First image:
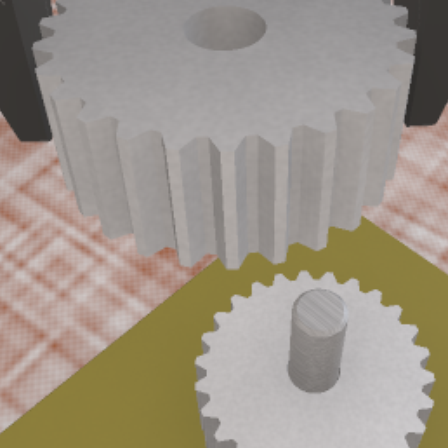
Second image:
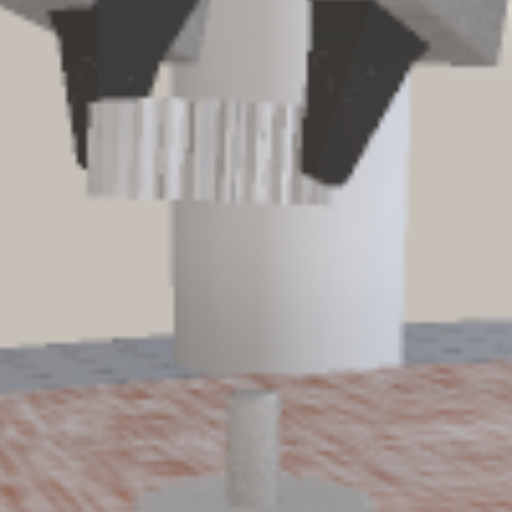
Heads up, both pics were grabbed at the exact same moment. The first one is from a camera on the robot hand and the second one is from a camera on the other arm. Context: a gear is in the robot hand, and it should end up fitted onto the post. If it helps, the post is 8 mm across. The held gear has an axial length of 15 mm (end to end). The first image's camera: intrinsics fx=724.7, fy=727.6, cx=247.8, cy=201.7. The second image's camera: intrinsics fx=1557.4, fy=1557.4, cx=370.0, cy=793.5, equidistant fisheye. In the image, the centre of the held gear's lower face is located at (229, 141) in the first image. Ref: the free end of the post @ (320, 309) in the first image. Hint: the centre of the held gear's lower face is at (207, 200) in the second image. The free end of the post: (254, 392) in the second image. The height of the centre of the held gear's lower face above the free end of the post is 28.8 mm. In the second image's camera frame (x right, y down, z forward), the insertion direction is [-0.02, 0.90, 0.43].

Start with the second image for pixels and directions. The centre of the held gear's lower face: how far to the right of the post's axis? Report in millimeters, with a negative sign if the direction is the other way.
-7.3
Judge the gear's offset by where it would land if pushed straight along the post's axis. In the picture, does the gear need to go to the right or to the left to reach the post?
It needs to go to the right.
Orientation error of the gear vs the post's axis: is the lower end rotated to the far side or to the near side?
near side
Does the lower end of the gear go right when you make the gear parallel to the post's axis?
yes
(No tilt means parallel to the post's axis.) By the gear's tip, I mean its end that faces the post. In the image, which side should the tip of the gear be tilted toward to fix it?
Right
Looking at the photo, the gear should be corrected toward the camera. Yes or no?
Yes
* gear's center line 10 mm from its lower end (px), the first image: (226, 68)
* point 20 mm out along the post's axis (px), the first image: (330, 219)
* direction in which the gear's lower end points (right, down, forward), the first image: [0.01, 0.71, 0.71]
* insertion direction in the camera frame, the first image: [0.01, 0.65, 0.76]
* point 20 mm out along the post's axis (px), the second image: (255, 262)
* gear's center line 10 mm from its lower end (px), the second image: (210, 137)
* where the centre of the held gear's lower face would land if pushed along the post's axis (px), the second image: (207, 380)
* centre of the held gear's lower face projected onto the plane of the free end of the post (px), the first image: (236, 284)
